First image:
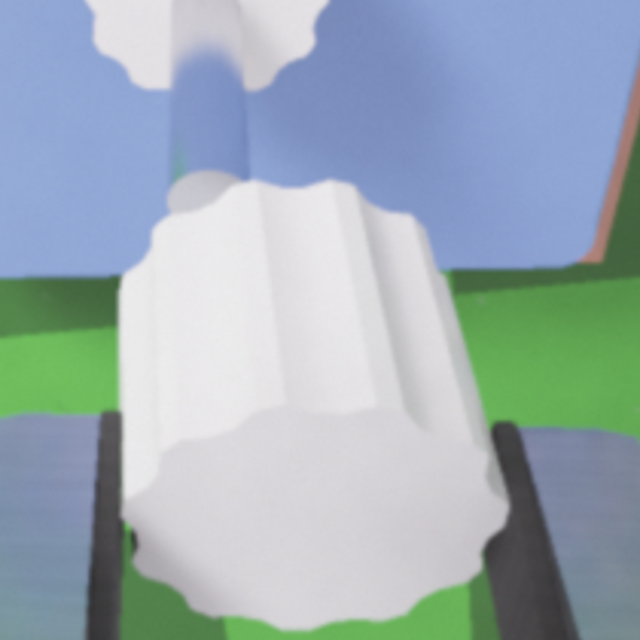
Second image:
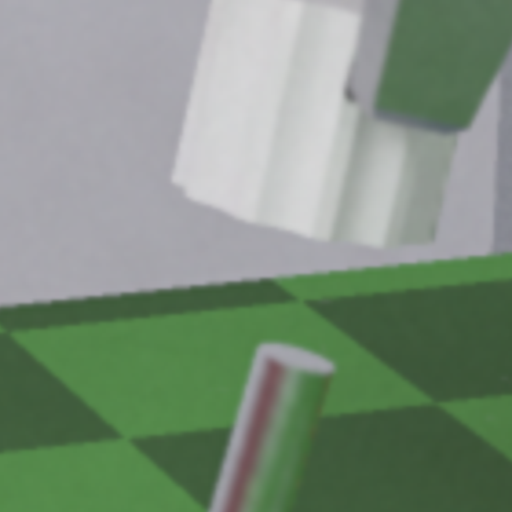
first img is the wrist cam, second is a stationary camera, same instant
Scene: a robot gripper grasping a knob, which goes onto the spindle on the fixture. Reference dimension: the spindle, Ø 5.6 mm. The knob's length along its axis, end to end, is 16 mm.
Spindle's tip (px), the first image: (209, 201)
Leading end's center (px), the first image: (280, 300)
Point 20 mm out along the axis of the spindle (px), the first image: (214, 450)
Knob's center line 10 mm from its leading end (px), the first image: (298, 432)
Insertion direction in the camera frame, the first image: [0.09, -0.67, 0.73]
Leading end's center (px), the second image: (303, 208)
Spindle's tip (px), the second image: (296, 357)
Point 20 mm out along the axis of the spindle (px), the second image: (374, 94)
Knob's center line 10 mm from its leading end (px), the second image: (334, 74)
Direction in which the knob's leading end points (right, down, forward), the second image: [-0.19, 0.96, 0.20]
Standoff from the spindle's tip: 10 mm
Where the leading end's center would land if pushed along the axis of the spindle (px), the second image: (265, 336)
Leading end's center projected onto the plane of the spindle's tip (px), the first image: (271, 188)
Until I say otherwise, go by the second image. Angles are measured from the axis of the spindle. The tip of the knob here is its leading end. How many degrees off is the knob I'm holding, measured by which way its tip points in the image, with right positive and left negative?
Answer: 3°
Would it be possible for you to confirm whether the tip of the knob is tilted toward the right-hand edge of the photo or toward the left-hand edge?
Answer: It is tilted toward the right-hand edge.
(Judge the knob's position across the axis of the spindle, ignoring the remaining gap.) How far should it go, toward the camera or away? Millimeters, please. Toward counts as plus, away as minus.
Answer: +3 mm
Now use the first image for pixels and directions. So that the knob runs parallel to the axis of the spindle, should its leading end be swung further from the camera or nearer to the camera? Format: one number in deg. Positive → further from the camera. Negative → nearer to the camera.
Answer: -3
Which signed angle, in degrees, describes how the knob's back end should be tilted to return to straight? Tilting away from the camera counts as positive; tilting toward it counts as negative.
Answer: +3°
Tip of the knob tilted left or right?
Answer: Left
